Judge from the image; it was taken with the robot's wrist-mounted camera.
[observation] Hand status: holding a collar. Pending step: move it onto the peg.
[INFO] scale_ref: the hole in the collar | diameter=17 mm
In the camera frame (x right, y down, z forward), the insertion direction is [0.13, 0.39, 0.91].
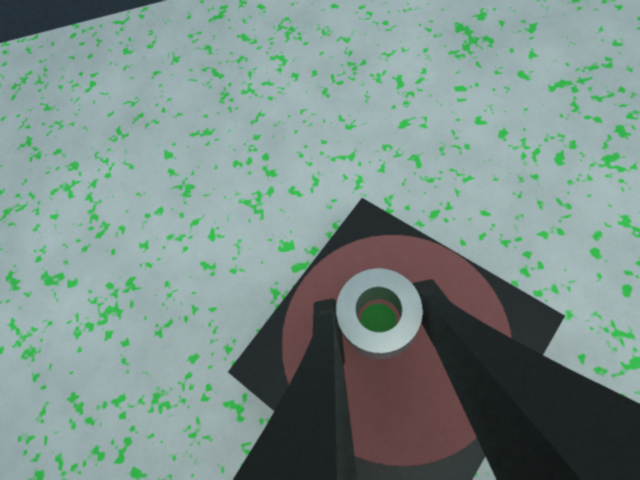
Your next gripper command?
It's lined up and straight, so slide it straight on.
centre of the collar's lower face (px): [379, 319]
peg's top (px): [378, 321]
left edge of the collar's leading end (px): [340, 320]
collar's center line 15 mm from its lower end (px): [378, 311]
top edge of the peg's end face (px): [377, 303]
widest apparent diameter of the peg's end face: 37 px
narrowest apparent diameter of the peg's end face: 36 px
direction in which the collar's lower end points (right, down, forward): [0.13, 0.37, 0.92]
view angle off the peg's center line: 12 degrees

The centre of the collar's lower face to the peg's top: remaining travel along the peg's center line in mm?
Can't tell exactly when looking along the axis: probably 0 to 10 mm. A look from the side would settle it.
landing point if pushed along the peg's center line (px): [379, 320]
